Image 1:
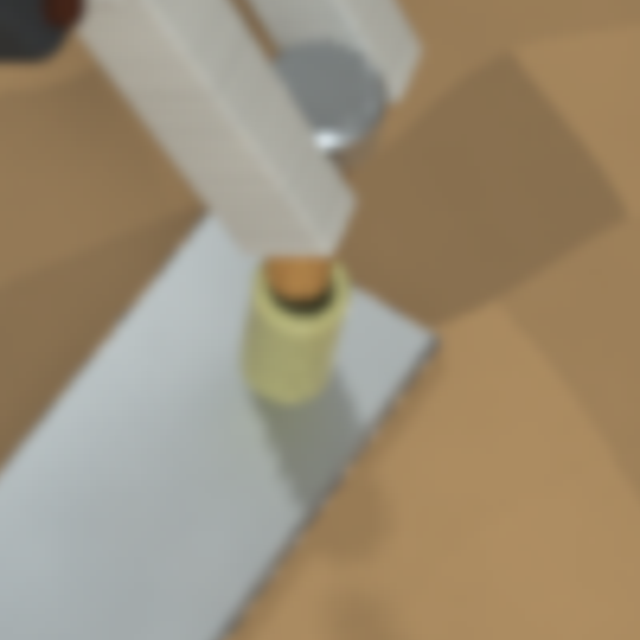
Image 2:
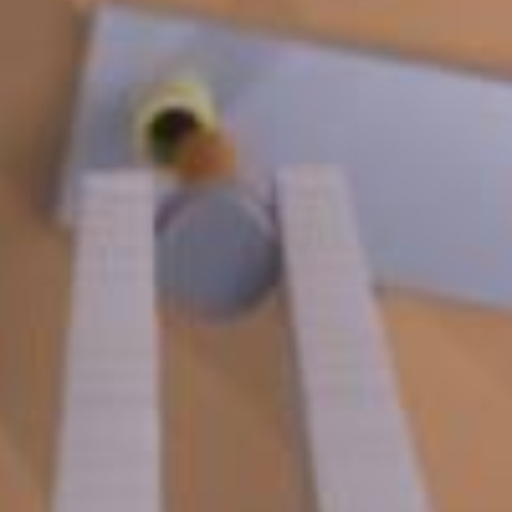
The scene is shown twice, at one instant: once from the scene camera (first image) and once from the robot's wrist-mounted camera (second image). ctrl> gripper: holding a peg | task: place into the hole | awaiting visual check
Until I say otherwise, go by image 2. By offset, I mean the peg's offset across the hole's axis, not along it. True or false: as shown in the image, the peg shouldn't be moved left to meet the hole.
False
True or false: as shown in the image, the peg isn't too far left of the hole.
True
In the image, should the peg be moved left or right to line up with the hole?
Left
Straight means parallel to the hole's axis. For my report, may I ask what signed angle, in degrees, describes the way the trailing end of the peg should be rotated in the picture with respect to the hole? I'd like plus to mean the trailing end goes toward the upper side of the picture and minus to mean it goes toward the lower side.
+3°
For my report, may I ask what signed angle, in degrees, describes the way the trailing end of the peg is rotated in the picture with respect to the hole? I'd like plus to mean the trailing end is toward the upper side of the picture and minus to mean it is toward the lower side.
-3°
